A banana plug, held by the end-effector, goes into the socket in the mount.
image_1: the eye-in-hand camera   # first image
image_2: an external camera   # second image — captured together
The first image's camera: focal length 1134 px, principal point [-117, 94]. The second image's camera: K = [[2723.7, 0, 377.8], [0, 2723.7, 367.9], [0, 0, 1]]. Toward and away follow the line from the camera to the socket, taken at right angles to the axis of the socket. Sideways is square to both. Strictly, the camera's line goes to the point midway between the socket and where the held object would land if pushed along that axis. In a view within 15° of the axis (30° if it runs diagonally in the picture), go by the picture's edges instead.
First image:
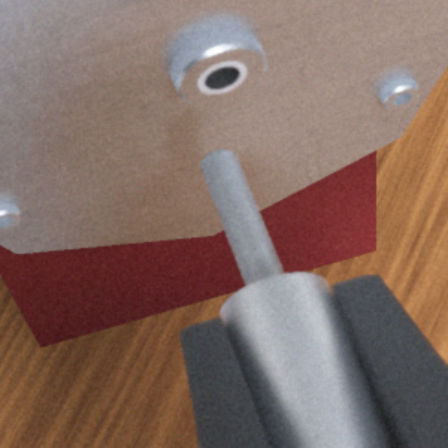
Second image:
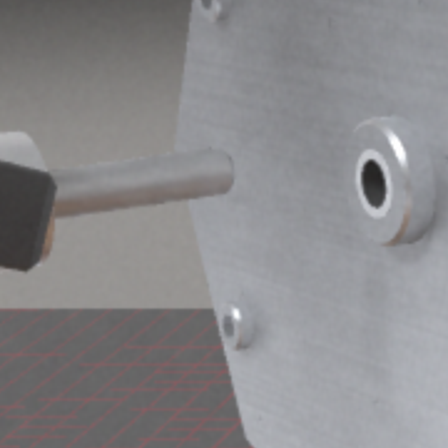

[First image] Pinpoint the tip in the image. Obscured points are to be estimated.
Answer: [216, 157]

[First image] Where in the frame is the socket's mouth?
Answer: [222, 77]

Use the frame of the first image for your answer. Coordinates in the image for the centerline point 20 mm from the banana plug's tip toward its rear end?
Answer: [281, 319]

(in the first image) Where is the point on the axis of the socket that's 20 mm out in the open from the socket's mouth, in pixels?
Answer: [285, 219]

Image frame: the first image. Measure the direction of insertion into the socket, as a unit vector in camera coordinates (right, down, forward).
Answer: [-0.14, -0.76, 0.63]

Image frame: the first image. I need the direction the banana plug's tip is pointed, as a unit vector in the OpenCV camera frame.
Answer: [-0.13, -0.76, 0.63]

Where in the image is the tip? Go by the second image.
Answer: [227, 169]

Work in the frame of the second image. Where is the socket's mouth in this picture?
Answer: [374, 183]

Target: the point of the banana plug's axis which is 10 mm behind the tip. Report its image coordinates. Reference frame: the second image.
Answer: [117, 185]

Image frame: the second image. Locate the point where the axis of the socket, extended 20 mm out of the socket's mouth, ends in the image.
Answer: [160, 217]

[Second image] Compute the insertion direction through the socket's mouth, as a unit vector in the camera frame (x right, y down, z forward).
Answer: [0.86, -0.17, 0.48]

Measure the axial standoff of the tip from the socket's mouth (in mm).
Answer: 11.5 mm

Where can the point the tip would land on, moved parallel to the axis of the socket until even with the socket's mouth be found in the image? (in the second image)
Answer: [347, 151]

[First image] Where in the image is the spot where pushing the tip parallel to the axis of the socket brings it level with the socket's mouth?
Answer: [183, 78]

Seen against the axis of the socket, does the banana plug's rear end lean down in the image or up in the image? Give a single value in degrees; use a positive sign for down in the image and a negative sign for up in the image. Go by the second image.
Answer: 0

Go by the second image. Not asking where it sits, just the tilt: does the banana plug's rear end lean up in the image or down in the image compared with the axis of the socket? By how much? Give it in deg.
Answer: 0°

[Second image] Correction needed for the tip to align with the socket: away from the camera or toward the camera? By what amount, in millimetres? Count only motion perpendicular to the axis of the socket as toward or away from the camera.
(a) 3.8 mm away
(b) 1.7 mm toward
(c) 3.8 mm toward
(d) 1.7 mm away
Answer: c

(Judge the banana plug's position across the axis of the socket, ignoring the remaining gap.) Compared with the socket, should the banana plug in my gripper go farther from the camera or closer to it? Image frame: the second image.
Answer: It should go closer to the camera.
